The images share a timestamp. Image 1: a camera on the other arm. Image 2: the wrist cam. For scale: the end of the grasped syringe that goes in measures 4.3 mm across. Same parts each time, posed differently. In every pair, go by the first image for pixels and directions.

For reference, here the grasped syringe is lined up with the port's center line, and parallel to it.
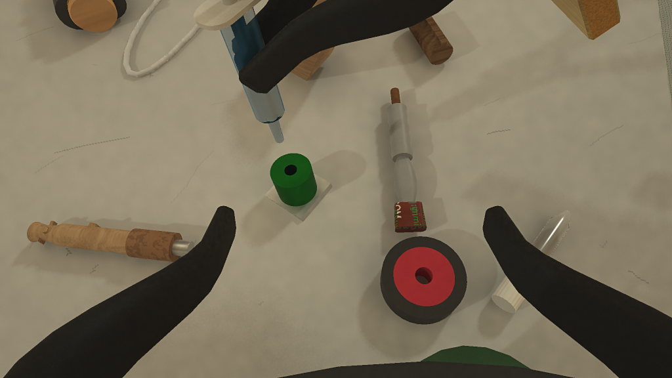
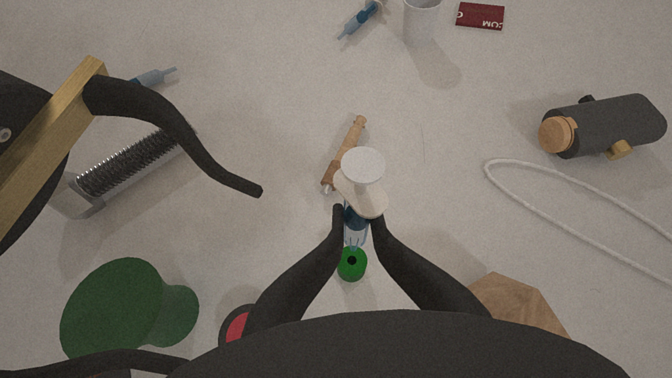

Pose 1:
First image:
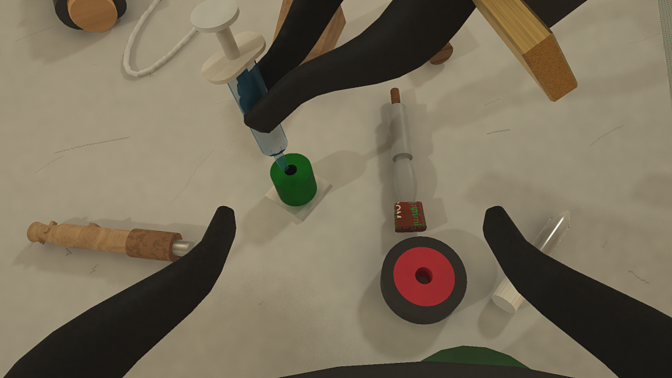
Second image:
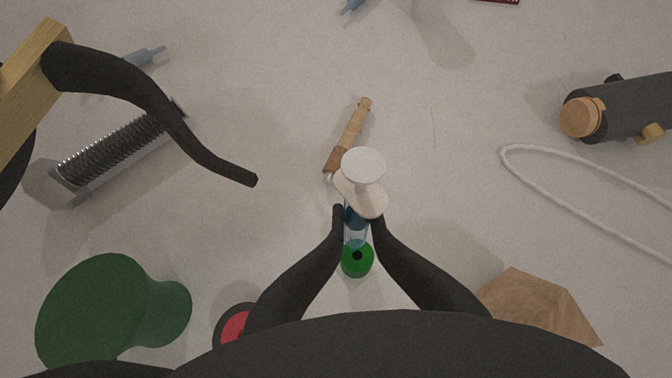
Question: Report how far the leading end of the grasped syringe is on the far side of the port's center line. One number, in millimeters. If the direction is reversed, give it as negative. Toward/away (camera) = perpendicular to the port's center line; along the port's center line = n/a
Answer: -2.2
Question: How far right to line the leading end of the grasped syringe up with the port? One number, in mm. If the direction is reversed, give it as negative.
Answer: +2.2

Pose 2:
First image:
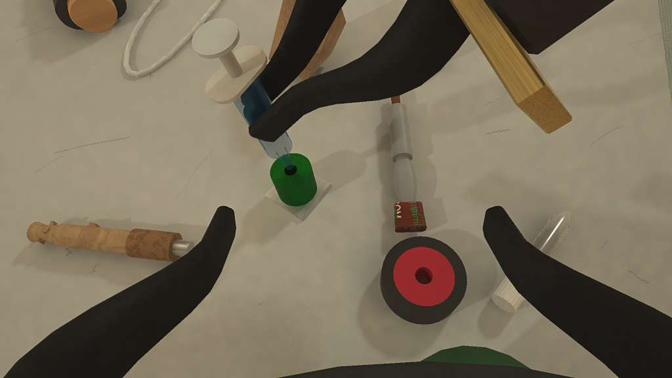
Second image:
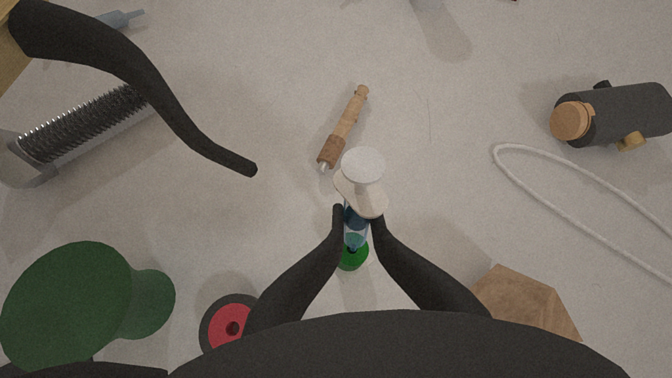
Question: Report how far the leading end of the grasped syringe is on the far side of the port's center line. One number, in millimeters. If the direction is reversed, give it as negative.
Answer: +0.4
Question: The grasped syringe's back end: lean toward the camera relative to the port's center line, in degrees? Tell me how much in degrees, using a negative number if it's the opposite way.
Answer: +5
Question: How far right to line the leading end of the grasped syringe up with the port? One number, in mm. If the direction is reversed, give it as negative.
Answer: -0.3

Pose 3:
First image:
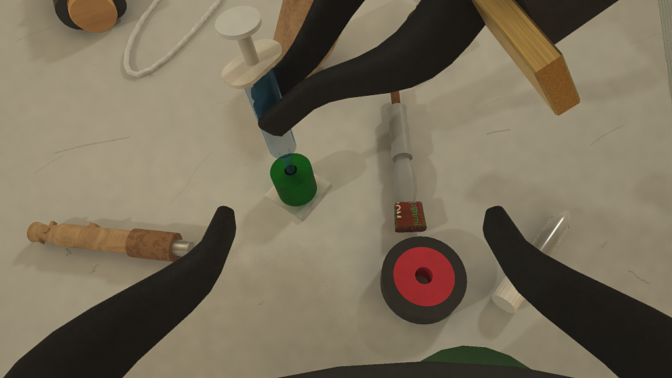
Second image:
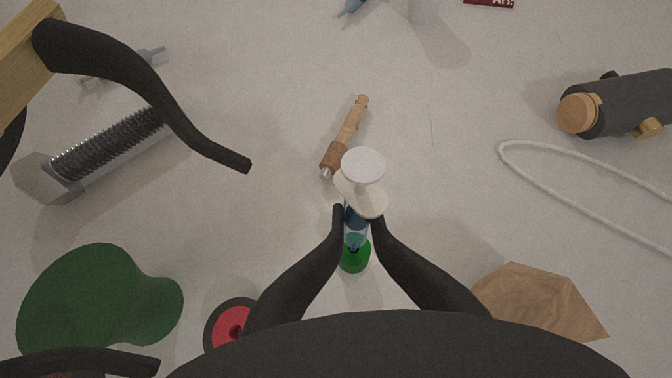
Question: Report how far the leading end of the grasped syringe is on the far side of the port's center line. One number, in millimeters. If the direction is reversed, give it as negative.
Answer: -0.3
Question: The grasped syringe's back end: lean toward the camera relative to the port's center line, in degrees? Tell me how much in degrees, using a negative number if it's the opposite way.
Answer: 0
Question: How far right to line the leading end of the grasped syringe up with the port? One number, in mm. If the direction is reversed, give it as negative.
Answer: -0.1

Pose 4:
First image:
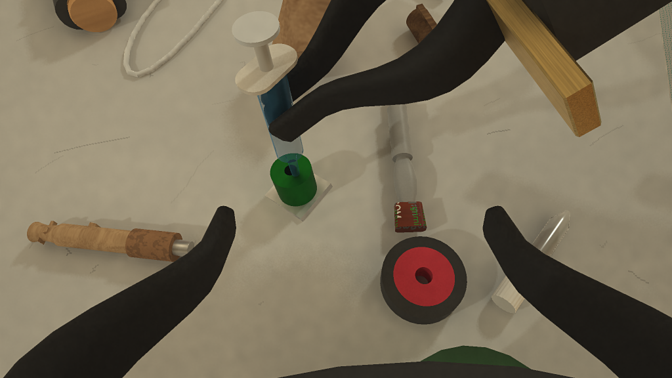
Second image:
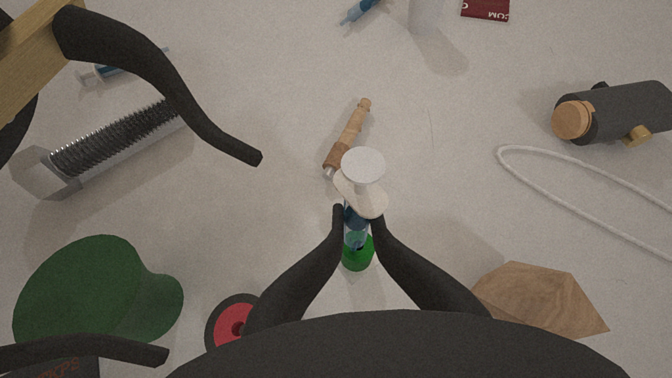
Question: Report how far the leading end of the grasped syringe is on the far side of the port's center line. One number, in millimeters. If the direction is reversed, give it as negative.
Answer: -2.8
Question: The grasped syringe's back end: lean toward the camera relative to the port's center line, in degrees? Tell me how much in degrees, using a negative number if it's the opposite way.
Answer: +2
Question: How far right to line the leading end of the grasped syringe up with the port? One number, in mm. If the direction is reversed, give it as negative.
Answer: -1.6
